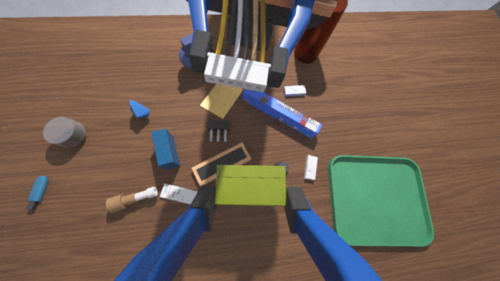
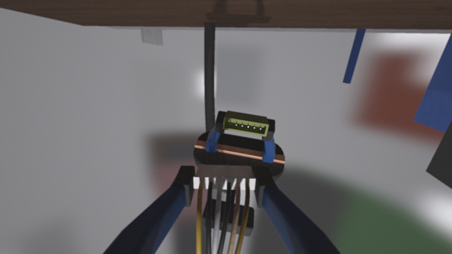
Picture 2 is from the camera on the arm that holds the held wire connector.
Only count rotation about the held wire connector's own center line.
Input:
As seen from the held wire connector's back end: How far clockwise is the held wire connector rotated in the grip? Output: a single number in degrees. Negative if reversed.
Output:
1
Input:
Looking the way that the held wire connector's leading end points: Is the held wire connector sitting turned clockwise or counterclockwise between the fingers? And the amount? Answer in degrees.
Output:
1° clockwise
